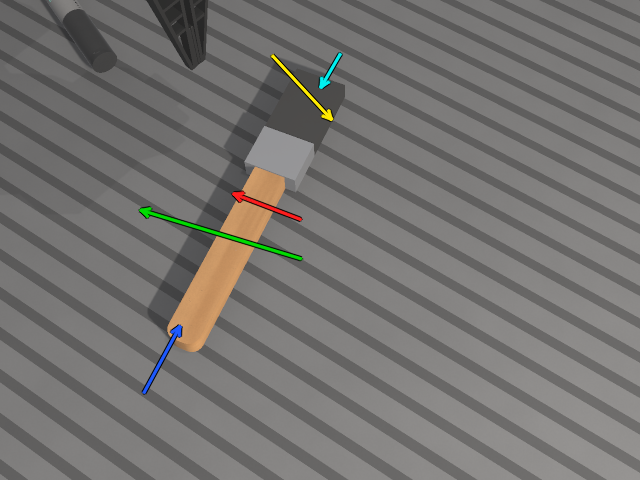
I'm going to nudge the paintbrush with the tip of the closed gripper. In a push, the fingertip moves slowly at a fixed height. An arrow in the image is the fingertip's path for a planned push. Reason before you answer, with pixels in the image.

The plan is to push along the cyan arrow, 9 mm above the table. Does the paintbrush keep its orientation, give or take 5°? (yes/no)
Center of mass: (264, 188)
Path: (340, 54) to (321, 86)
The line of the push goes through the center of mass.
That leaves almost no lever to turn it.
Answer: yes
